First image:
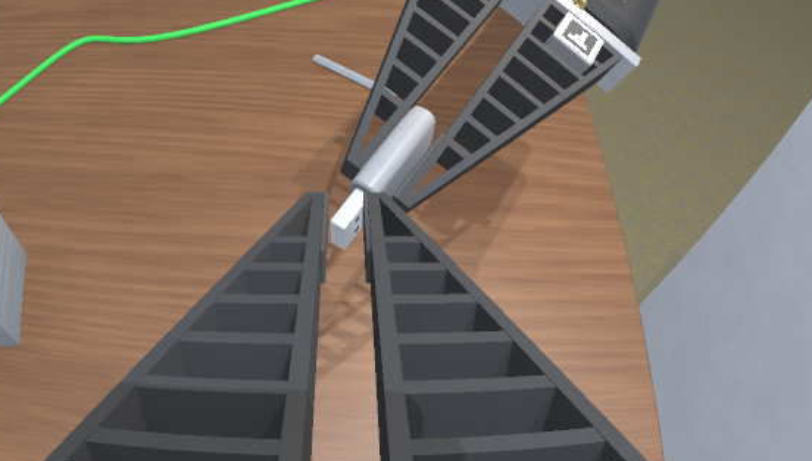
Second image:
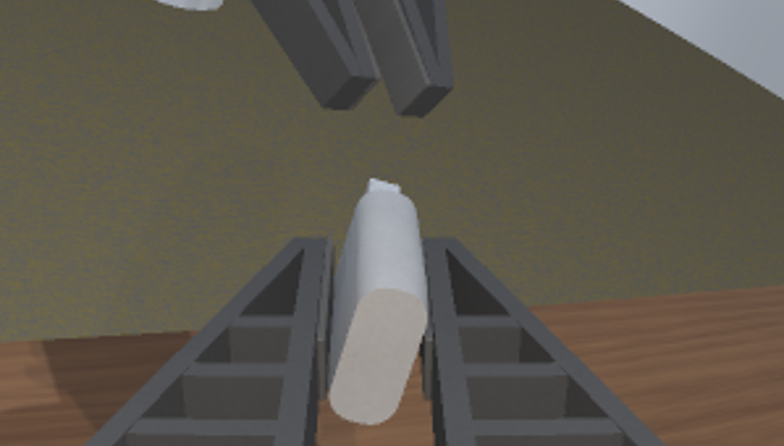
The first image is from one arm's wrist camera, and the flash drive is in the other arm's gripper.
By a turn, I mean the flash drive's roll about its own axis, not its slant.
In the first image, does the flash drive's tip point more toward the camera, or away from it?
Toward
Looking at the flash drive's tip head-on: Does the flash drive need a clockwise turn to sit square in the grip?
Yes
